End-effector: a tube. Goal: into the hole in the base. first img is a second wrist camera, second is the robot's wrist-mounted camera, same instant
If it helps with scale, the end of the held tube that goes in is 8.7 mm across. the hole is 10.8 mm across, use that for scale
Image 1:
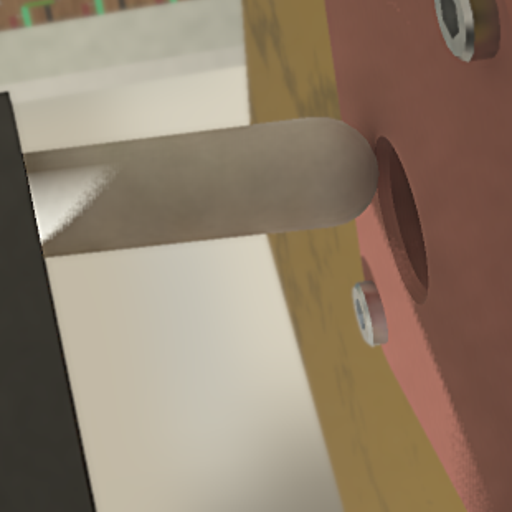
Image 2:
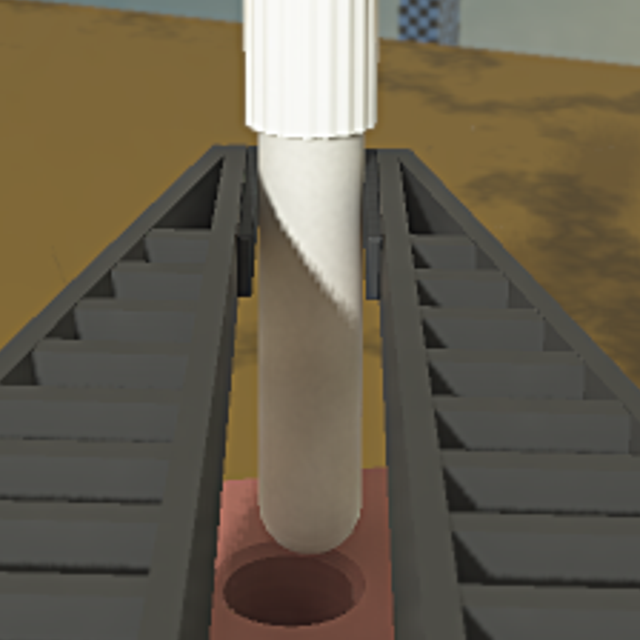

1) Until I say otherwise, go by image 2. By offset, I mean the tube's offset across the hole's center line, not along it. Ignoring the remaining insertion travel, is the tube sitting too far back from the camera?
Yes.
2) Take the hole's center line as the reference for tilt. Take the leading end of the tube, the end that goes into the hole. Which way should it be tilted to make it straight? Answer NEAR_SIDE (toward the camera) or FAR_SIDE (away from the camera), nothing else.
FAR_SIDE
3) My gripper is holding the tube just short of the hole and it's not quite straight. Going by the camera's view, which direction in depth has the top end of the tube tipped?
Away from the camera
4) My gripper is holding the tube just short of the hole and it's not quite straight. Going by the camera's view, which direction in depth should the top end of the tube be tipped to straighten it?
Toward the camera
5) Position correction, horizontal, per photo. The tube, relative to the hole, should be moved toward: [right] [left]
Left
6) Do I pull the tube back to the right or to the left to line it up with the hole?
left
